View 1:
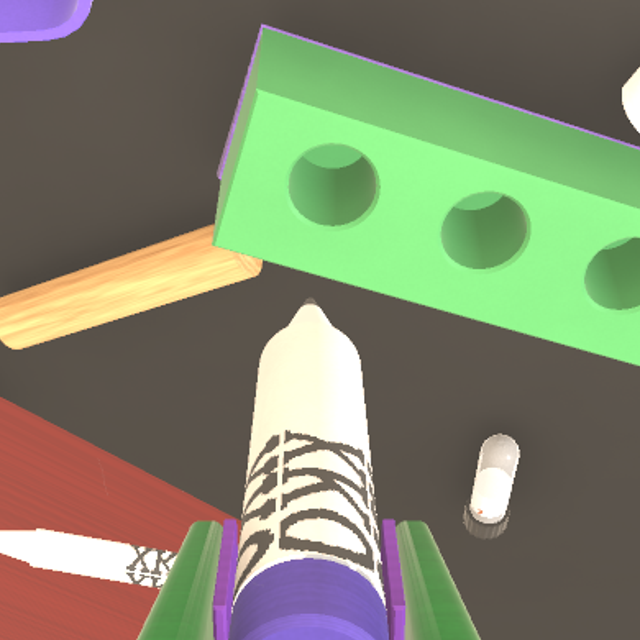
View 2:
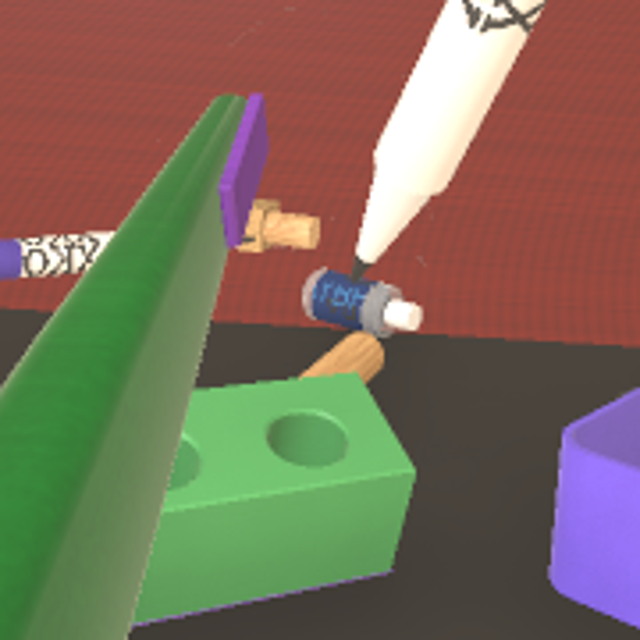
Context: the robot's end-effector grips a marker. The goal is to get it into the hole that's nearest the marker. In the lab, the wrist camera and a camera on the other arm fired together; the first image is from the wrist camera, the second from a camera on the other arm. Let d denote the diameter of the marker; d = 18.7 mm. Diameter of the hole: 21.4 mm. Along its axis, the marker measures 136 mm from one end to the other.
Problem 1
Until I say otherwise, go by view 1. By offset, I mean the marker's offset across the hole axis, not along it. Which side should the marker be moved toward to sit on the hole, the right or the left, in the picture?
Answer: right
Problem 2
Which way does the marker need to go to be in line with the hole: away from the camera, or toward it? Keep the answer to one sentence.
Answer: It needs to go toward the camera.
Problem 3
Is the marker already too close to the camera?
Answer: No
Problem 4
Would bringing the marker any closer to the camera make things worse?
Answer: No
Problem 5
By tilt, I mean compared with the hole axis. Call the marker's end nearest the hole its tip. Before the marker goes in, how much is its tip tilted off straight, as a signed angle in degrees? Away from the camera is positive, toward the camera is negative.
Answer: +16°
